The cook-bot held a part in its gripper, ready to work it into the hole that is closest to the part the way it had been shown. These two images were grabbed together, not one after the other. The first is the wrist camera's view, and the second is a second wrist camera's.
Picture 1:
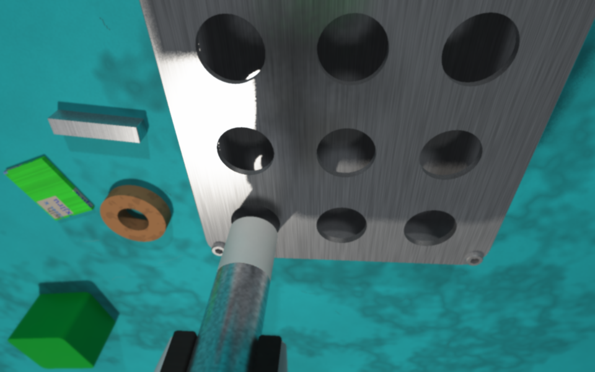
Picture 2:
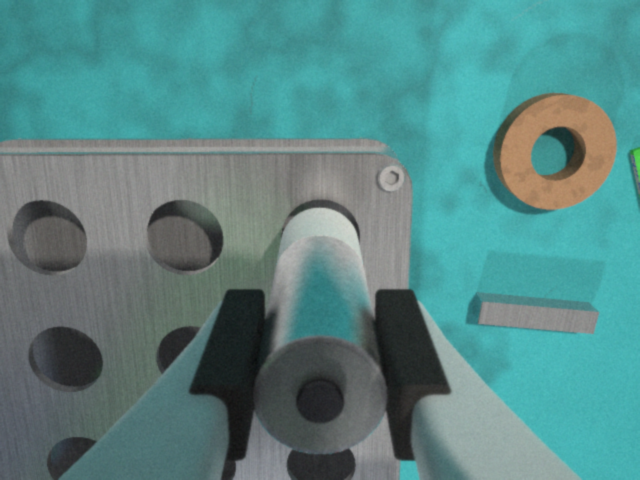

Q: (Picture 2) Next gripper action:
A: It's lined up and straight, so push it straight in.

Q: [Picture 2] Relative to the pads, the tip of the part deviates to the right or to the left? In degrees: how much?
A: 0°
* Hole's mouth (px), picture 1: (255,223)
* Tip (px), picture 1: (253,233)
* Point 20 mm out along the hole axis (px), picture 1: (246,263)
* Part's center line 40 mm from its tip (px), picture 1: (231,331)
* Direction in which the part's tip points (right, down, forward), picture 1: [0.07, -0.64, 0.76]
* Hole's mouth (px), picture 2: (320,237)
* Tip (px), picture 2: (319,244)
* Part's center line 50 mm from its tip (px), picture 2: (319,345)
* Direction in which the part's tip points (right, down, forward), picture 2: [0.00, -0.31, 0.95]
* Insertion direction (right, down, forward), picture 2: [0.00, -0.31, 0.95]
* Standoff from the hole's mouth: 5.3 mm
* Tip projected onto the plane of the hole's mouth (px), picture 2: (319,237)
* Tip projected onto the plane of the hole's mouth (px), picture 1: (256,223)
